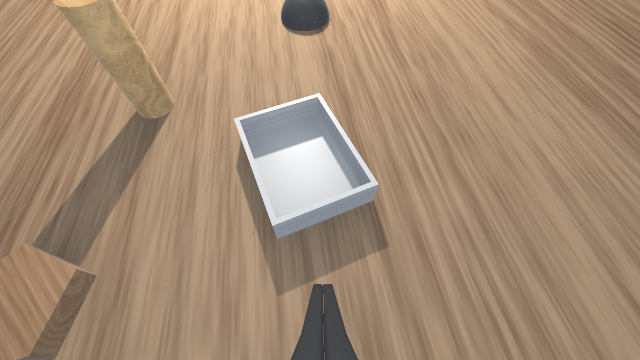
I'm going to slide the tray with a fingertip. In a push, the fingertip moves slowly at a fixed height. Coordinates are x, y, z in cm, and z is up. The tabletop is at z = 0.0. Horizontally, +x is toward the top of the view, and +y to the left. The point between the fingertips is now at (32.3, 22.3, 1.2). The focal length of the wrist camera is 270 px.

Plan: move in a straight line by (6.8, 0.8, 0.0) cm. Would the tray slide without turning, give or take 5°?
Yes.

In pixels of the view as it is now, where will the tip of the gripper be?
(312, 197)
